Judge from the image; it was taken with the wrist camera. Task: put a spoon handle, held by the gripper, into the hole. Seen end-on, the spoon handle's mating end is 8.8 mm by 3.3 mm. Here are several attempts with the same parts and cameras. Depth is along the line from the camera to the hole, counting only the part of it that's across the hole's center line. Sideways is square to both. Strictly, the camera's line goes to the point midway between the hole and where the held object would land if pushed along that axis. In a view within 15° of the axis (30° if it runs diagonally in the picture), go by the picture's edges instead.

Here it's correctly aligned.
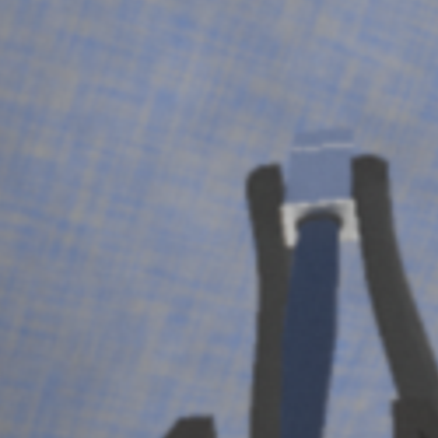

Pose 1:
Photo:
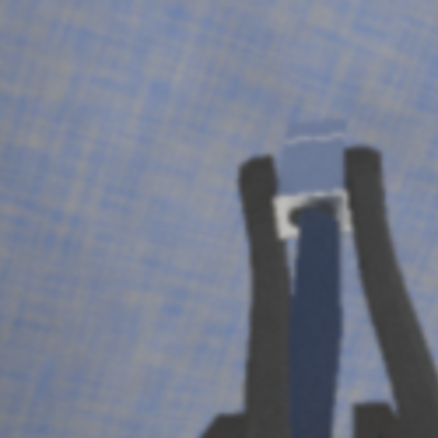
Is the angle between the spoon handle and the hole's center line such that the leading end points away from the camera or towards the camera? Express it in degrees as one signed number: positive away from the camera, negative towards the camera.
-1
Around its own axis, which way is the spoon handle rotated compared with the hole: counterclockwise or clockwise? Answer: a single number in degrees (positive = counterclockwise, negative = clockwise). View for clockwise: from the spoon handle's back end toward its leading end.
-26
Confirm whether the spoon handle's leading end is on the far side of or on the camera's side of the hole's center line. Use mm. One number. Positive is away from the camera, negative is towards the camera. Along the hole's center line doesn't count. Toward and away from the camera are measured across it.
0
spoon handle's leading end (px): (321, 215)
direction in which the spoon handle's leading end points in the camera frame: [-0.02, -0.39, 0.92]
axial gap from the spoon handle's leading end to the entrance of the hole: 0 mm

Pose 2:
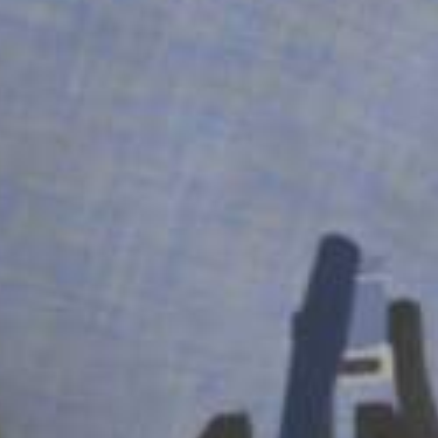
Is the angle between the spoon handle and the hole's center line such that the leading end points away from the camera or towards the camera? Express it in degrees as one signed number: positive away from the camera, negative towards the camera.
3
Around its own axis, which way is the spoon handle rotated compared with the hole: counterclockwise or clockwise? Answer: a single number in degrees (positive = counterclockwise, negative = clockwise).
-24
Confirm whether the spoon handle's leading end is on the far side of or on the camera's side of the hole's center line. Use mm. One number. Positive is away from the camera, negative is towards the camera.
-33
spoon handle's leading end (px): (342, 240)
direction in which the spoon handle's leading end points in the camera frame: [0.05, -0.33, 0.94]
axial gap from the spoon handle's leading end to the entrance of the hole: 8 mm

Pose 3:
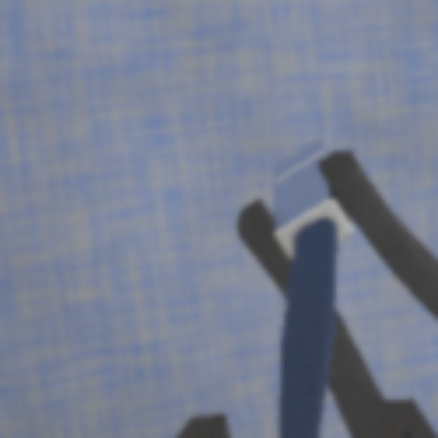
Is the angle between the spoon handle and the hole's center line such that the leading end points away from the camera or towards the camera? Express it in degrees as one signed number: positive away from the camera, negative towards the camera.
-2
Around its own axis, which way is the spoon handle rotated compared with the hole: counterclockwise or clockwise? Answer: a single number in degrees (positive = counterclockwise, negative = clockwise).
-13
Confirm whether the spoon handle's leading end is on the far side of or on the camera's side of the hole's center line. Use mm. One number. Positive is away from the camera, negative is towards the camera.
-4
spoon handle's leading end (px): (317, 224)
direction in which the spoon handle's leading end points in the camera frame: [-0.01, -0.37, 0.93]
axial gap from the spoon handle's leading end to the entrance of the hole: 7 mm

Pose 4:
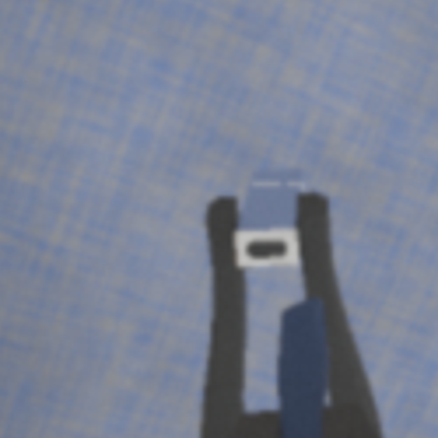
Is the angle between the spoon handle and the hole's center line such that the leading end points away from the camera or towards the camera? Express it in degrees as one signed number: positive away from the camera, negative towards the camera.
11
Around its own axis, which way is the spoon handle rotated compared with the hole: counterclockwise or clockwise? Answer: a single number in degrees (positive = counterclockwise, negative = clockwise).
18
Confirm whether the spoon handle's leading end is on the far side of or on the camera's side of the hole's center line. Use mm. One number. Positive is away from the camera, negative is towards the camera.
-2
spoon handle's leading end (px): (302, 306)
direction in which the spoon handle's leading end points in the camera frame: [-0.06, -0.14, 0.99]
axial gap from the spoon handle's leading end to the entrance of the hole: 34 mm

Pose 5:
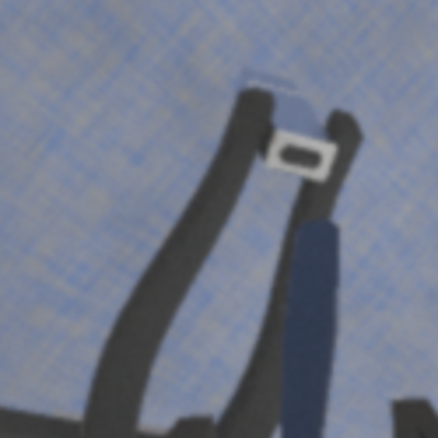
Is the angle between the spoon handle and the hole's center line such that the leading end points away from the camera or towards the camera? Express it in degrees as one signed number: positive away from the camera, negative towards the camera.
9
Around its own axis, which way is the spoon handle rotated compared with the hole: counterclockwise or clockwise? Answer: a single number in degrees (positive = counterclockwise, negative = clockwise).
25
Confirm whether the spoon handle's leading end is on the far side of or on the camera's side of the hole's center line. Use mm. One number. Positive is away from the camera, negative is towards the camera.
3
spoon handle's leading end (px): (319, 224)
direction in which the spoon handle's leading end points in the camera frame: [-0.01, -0.37, 0.93]
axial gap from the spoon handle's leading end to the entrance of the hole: 27 mm

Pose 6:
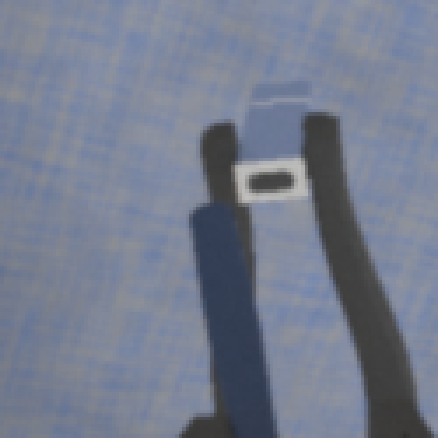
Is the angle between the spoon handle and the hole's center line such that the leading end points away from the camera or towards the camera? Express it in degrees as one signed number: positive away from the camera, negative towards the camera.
3
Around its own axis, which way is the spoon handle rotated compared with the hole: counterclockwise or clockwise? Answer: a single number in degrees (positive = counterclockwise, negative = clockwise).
0
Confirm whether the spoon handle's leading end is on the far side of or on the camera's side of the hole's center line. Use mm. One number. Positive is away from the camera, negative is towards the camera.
4
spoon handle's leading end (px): (209, 207)
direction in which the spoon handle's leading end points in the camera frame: [-0.21, -0.43, 0.88]
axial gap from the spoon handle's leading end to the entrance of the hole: 10 mm
